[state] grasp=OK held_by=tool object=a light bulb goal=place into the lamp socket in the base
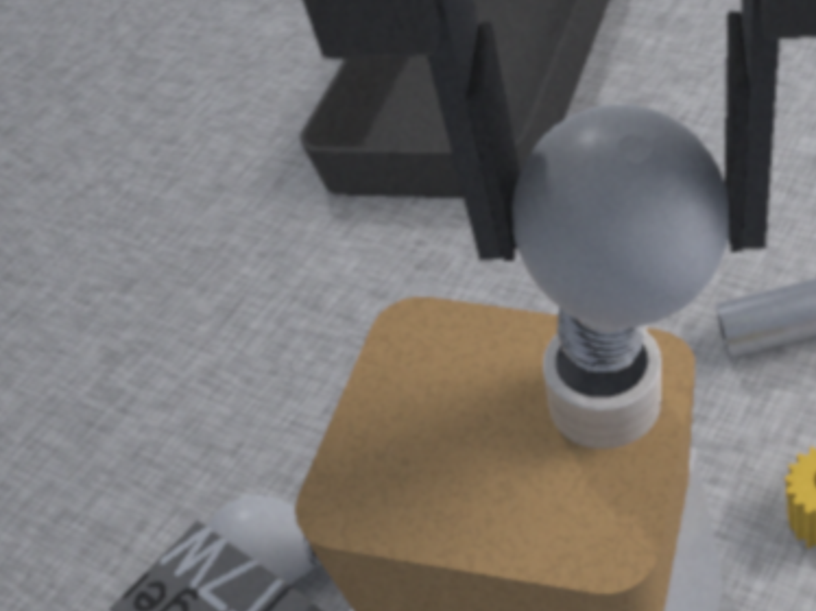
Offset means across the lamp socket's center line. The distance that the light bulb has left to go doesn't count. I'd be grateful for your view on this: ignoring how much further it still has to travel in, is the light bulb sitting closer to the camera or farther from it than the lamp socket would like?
farther
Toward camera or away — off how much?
3.1 mm away from the camera.
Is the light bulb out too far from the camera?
Yes
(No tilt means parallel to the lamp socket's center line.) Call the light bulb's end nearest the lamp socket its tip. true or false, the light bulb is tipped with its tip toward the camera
false
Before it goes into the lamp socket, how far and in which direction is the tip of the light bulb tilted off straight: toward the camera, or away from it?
11° away from the camera
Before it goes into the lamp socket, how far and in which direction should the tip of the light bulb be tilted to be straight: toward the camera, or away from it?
11° toward the camera
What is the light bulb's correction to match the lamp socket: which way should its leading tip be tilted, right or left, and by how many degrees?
Right, 7 degrees
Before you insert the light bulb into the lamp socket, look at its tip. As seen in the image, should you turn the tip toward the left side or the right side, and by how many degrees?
The right side, 7 degrees
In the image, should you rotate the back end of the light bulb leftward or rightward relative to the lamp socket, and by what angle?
Leftward, 7°
